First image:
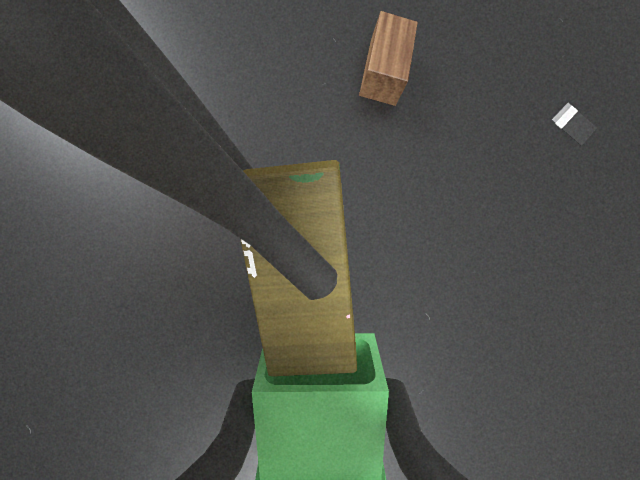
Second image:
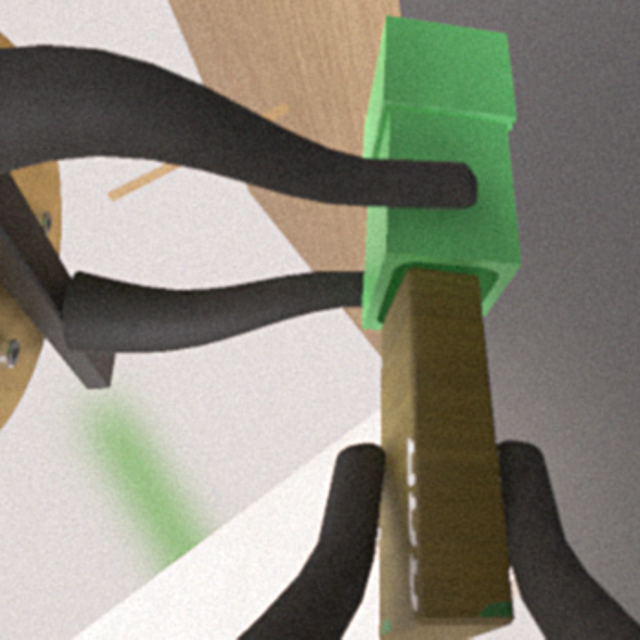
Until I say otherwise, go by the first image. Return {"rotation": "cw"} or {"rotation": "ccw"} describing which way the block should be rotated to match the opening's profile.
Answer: {"rotation": "ccw"}

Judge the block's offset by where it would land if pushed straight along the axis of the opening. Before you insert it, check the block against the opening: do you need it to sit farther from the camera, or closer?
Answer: Farther

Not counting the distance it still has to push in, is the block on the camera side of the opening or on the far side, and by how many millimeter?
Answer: On the camera side, 1.5 mm.

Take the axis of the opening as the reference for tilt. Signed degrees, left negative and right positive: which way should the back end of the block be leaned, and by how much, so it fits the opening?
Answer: +6.2°

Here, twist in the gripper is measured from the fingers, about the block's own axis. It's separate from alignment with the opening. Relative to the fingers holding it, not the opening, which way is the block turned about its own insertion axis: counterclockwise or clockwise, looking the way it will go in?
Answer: Clockwise

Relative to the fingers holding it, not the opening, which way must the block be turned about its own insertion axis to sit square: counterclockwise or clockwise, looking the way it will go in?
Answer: Counterclockwise

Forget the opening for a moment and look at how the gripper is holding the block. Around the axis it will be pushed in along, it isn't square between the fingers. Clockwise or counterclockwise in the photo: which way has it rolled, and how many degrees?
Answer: clockwise, 16.8 degrees

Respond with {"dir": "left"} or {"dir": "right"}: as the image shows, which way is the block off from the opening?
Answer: {"dir": "left"}
